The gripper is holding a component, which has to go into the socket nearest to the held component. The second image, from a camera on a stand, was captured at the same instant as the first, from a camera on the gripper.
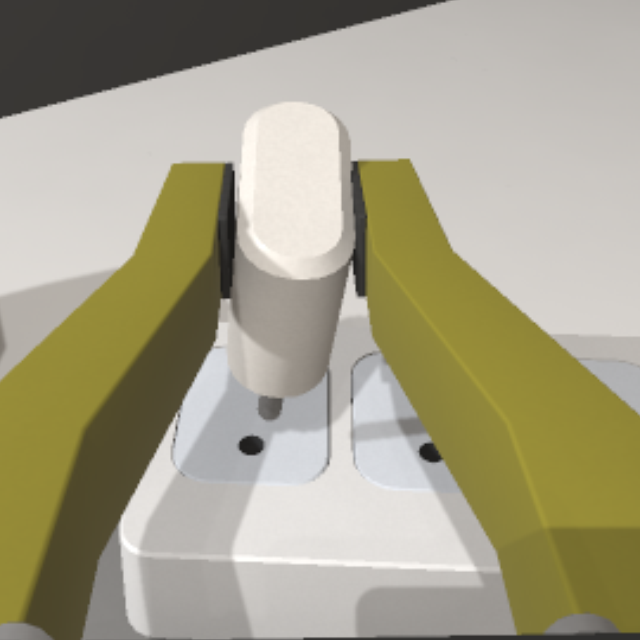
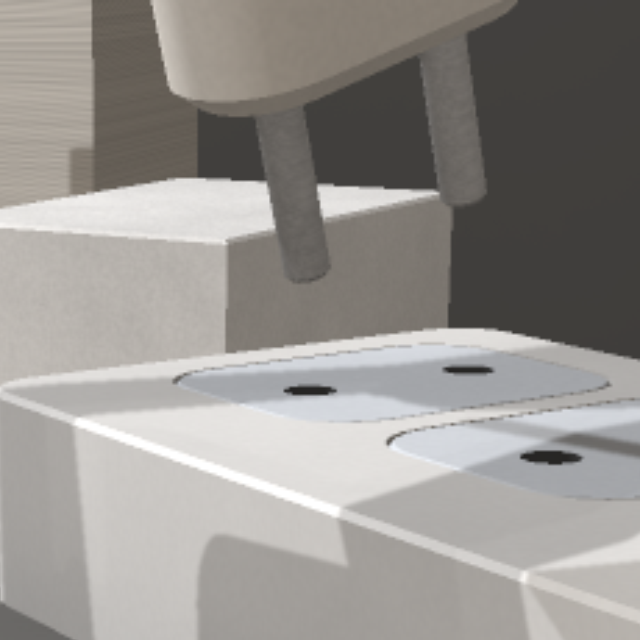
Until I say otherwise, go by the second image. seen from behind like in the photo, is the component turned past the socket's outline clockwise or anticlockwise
anticlockwise
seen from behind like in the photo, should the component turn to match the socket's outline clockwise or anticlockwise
clockwise
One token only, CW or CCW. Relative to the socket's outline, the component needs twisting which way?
CW
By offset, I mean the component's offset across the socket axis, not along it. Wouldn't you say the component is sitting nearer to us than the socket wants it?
Yes
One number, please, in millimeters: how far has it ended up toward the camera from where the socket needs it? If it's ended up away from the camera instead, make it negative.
+4.6 mm
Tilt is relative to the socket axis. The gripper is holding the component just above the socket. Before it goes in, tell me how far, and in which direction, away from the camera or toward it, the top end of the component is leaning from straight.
14.3 degrees, toward the camera
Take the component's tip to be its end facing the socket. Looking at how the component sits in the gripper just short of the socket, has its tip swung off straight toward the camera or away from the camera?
Its tip has swung 14.3° away from the camera.
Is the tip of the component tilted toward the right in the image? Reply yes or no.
yes
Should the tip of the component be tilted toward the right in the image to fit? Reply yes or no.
no
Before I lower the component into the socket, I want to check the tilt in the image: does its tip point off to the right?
Yes
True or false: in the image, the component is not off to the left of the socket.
False
